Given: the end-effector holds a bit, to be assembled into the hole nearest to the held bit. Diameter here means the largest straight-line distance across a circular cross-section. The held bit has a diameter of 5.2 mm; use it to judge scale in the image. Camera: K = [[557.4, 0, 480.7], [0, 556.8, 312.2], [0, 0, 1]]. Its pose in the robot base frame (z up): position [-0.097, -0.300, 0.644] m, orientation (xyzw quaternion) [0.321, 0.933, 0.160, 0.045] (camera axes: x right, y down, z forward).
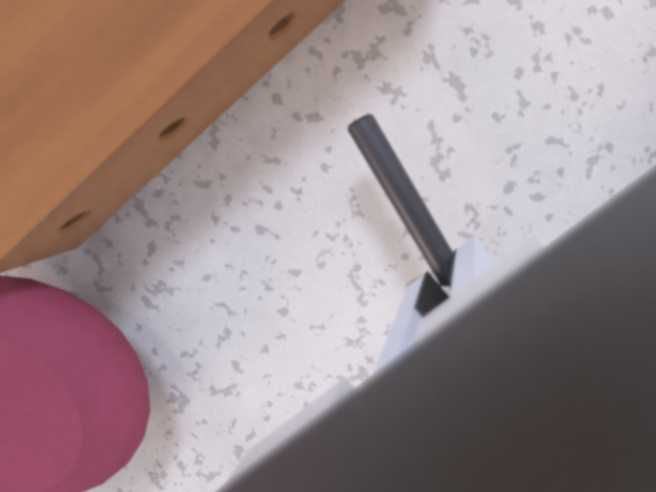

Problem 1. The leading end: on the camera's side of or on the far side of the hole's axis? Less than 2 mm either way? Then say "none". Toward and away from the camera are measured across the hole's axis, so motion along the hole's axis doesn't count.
none
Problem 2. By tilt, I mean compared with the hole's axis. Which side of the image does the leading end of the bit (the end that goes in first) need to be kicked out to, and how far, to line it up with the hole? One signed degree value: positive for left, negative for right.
9°
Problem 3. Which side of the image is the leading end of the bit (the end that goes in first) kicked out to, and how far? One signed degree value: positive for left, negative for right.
-9°
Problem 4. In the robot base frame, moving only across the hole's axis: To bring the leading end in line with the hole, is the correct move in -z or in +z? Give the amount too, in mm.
0 mm
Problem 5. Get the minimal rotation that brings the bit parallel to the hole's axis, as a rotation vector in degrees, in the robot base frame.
[-1, 0, 9]
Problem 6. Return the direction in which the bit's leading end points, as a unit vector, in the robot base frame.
[-0.15, -0.99, -0.01]
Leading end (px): [358, 119]
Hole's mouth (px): [283, 26]
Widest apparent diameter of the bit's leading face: 24 px
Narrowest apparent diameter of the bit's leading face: 3 px
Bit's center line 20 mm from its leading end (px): [419, 222]
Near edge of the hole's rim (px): [279, 21]
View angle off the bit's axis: 84 deg
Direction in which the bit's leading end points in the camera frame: [-0.49, -0.83, -0.28]
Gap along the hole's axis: 18 mm
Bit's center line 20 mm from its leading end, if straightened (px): [433, 213]
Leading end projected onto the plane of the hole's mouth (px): [283, 26]
